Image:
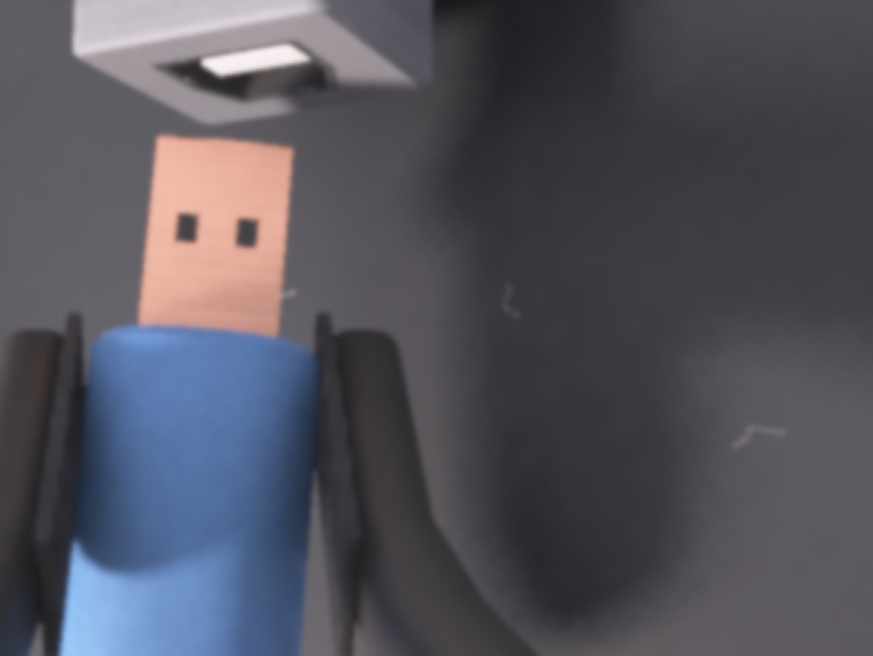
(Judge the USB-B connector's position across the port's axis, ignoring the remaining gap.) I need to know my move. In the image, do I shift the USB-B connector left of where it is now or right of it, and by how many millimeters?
Right of it, 2 mm
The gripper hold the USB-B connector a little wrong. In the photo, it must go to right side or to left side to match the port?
Right side
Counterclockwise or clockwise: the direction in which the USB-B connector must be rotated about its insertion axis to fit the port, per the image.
counterclockwise
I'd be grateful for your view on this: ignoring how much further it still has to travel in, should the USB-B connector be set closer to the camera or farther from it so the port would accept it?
closer
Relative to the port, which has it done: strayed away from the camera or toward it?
away
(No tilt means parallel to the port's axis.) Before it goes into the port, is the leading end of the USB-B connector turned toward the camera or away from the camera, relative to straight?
away
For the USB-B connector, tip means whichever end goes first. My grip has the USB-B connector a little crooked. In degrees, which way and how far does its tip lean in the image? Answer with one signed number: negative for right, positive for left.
-4°
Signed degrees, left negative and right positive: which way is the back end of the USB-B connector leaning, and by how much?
-4°
